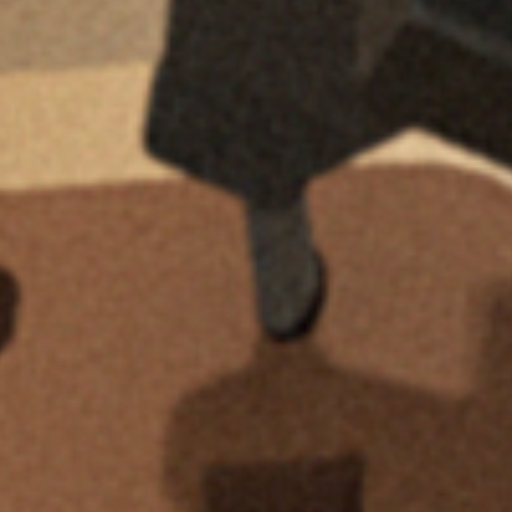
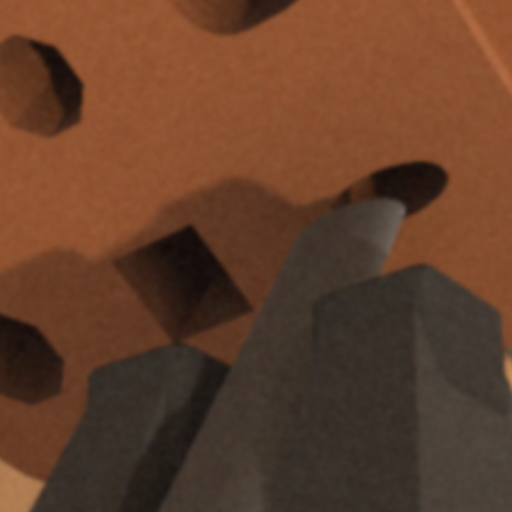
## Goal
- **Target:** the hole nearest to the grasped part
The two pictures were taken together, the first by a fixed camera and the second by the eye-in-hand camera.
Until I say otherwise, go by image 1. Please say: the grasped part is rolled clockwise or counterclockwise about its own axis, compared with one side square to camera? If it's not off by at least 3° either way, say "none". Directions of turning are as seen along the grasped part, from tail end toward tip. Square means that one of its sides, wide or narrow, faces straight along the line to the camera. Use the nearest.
Clockwise
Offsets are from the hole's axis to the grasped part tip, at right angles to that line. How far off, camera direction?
2.9 mm too close to the camera.
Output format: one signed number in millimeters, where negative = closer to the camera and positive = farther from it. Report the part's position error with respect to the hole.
-2.9
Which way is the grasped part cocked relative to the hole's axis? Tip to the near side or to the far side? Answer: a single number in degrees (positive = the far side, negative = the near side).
-3
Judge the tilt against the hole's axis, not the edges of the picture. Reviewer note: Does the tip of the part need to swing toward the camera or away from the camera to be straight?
The tip needs to swing 3° away from the camera.
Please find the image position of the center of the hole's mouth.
x=291, y=289
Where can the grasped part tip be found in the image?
x=287, y=293
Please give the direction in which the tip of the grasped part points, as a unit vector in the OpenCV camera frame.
[-0.02, 0.85, 0.52]
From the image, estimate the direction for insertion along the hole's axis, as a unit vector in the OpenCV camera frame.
[-0.03, 0.82, 0.57]
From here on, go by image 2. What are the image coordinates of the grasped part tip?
x=350, y=223
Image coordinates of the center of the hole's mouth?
x=387, y=196
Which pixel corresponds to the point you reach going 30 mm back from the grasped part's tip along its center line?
x=237, y=474
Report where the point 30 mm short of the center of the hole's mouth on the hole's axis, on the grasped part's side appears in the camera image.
x=261, y=450
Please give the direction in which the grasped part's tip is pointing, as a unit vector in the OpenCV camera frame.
[0.27, -0.54, 0.80]
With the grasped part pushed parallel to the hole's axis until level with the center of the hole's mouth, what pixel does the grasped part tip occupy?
x=357, y=210
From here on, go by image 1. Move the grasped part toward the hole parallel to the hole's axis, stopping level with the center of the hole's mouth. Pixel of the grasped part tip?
x=291, y=318
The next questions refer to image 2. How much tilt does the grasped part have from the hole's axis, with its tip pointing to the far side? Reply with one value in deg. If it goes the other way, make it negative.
3
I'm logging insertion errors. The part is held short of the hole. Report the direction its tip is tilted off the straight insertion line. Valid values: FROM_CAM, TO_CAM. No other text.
FROM_CAM
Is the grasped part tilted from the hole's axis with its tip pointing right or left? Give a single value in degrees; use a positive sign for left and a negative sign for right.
2
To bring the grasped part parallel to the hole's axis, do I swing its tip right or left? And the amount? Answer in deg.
Right, 2°
